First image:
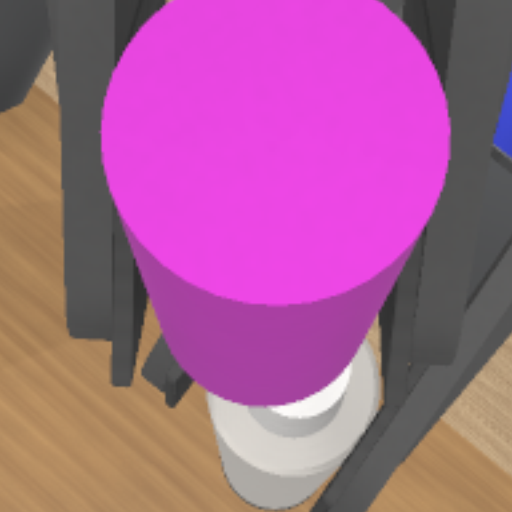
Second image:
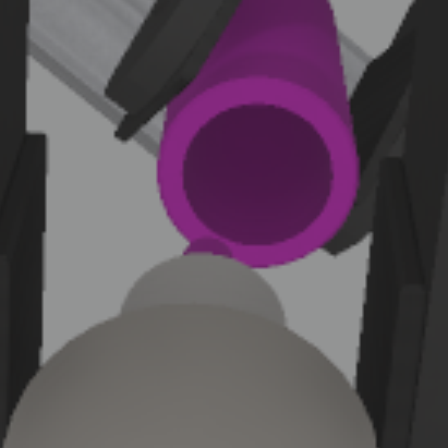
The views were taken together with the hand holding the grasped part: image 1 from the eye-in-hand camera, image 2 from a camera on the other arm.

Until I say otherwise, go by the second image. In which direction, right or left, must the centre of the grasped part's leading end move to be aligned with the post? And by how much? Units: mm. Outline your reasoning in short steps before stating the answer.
Leading end at (257, 175), post at (207, 261)
Gap along the axis ≈ 21.2 mm
Pushed straight on, it lands at (256, 290)
Its miss has a component of 50.2 px right
Scale that way ≈ 16.8 px/mm
Offset = 50.2 / 16.8 = 3.0 mm
Answer: 3.0 mm left
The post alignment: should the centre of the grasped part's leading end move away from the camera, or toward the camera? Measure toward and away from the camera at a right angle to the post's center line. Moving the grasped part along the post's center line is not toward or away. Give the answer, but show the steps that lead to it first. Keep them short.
Leading end at (257, 175), post at (207, 261)
Gap along the axis ≈ 21.2 mm
Pushed straight on, it lands at (256, 290)
Its miss has a component of 27.1 px away from the camera
Scale that way ≈ 15.57 px/mm
Offset = 27.1 / 15.57 = 1.7 mm
Answer: Toward
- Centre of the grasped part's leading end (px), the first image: (263, 298)
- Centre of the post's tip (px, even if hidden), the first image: (303, 348)
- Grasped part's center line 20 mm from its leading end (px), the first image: (268, 236)
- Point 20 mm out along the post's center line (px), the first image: (313, 308)
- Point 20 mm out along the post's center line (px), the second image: (215, 155)
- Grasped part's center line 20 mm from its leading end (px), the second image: (258, 96)
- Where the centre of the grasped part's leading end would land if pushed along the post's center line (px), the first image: (260, 341)
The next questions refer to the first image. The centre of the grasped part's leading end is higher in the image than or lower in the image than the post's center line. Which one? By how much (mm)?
0.5 mm higher
